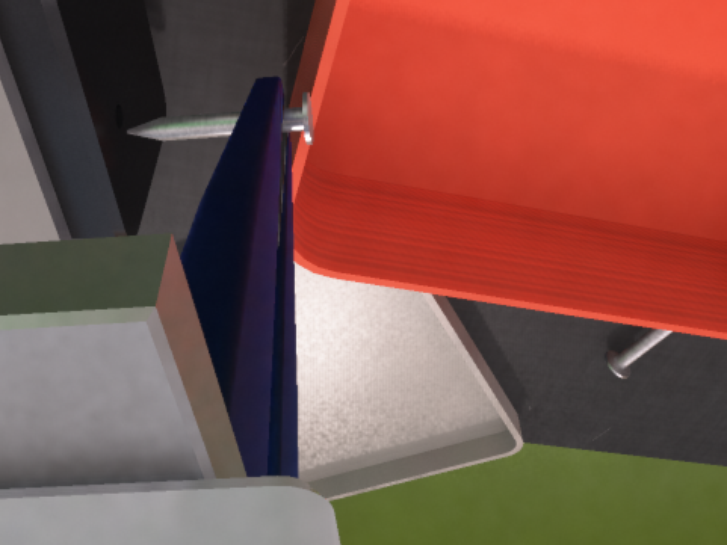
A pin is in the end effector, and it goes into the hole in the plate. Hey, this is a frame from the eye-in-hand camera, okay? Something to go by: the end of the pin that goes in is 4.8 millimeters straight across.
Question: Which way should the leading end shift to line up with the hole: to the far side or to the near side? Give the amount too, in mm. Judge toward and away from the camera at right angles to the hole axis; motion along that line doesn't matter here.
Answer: far side, 4.2 mm

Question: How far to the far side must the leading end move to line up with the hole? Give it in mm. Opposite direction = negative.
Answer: +4.2

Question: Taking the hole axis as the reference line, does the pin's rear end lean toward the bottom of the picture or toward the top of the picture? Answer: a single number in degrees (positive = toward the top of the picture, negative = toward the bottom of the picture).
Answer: +2
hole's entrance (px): [119, 116]
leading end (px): [127, 131]
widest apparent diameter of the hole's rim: 25 px
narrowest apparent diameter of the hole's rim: 7 px
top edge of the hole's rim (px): [118, 103]
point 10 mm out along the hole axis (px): [167, 114]
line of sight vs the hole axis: 73°
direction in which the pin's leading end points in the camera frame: [-1.00, 0.07, 0.06]
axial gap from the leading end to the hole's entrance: 2.8 mm
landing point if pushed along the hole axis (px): [113, 132]
